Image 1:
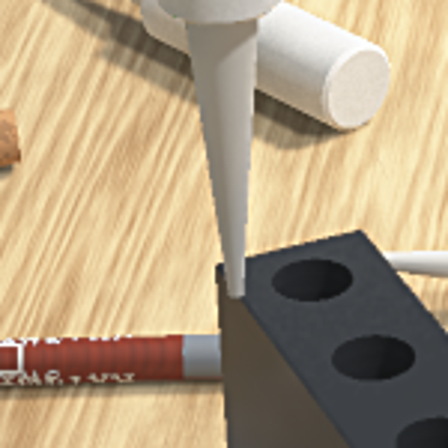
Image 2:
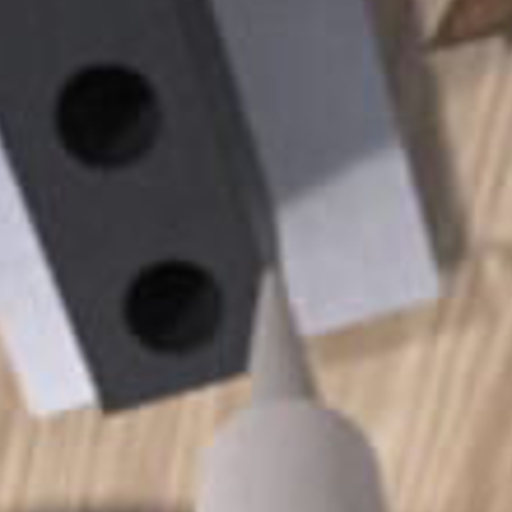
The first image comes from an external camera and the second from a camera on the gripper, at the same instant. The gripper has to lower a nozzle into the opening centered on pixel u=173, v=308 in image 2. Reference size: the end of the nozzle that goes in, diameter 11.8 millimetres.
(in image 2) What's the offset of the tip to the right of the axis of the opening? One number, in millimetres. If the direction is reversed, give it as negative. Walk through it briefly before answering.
Tip at [273, 278], opening at [173, 308]
Gap along the axis ≈ 1.2 mm
Pushed straight in, it lands at [272, 274]
Its miss has a component of 100.6 px right
Scale that way ≈ 7.96 px/mm
Offset = 100.6 / 7.96 = 12.6 mm
=> 12.6

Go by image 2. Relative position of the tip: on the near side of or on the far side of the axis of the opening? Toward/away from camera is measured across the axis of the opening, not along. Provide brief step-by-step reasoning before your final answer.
Image 2: tip at [273, 278], opening at [173, 308]
Image 1: tip at [235, 293], opening at [312, 279]
Let g be the gap along the axis, d the offset away from image 2's camera, and s the offset to the right in image 2
s ≈ 12.6 mm
In image 2 it looks -3.6 mm out along the axis: 0.39 g + 0.92 d - 0.06 s = -3.6
In image 1 it looks -1.5 mm out along the axis: 0.85 g + 0.52 d - 0.05 s = -1.5
Solving: g = 1.2 mm, d = -3.6 mm
=> near side
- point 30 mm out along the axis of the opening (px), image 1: [304, 116]
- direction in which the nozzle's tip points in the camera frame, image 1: [-0.01, 0.88, 0.48]
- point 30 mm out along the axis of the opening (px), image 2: [173, 413]
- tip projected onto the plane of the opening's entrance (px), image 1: [236, 300]

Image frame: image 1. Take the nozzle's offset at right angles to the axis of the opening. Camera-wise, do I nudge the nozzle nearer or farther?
farther

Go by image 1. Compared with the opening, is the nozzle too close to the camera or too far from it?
Too close

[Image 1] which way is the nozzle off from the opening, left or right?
left
